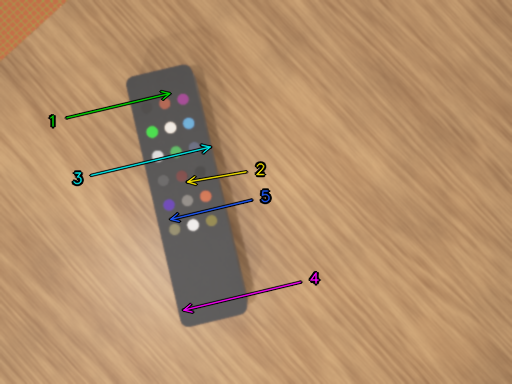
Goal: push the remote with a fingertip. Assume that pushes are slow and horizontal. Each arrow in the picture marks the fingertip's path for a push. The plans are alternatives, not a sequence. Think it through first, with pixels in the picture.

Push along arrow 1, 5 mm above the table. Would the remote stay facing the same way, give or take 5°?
Center of mass: (188, 194)
Path: (66, 117) to (169, 93)
Looking along the push, its line passes 70 mm left of the center of mass.
Pushing on the left turns it clockwise.
Answer: No.

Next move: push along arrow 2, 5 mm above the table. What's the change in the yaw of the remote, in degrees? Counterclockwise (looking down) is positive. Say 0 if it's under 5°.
Center of mass: (188, 194)
Path: (246, 171) to (187, 181)
Looking along the push, its line passes 9 mm right of the center of mass.
Pushing on the right turns it counterclockwise.
Answer: 22
